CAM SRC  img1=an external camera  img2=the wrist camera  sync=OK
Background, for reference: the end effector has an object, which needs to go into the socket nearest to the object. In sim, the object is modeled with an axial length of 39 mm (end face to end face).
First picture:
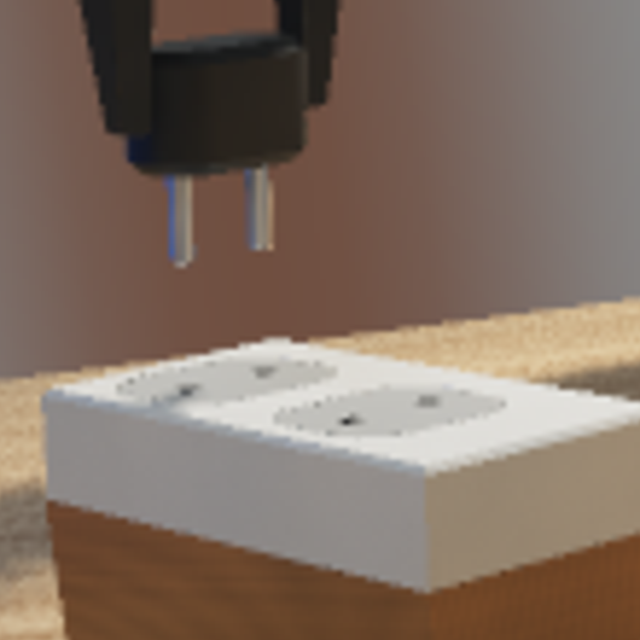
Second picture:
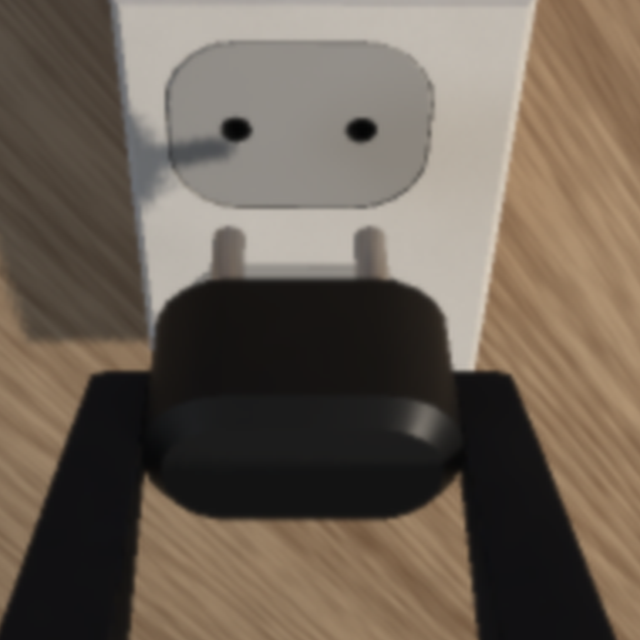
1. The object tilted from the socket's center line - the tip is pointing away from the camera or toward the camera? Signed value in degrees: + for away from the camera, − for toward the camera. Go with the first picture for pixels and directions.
0
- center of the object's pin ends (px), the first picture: (221, 254)
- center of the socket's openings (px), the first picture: (227, 380)
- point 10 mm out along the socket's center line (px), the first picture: (224, 327)
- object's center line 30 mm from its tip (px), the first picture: (215, 91)
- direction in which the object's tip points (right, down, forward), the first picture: [0.05, 0.95, 0.32]
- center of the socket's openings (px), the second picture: (298, 130)
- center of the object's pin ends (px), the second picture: (299, 235)
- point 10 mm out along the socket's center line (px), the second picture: (298, 172)
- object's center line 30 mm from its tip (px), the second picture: (301, 411)
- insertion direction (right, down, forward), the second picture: [0.01, -0.66, 0.75]
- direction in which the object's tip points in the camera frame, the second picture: [0.00, -0.66, 0.75]
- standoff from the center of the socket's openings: 23.6 mm
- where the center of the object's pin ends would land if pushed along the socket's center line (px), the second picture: (298, 129)
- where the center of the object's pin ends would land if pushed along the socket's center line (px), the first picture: (226, 380)
